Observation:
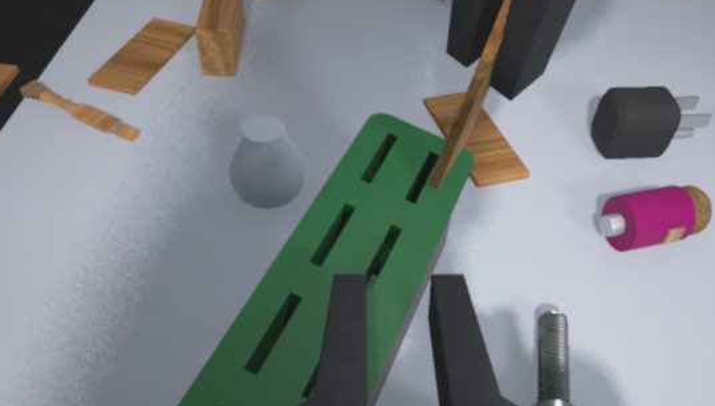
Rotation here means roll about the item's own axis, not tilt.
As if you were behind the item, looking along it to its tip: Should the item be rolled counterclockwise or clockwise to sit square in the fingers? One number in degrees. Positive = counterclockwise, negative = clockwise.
-19
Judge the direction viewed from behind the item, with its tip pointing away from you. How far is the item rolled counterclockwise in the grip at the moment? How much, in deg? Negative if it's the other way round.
+19
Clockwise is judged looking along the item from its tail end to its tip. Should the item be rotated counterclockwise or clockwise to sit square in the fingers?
Clockwise
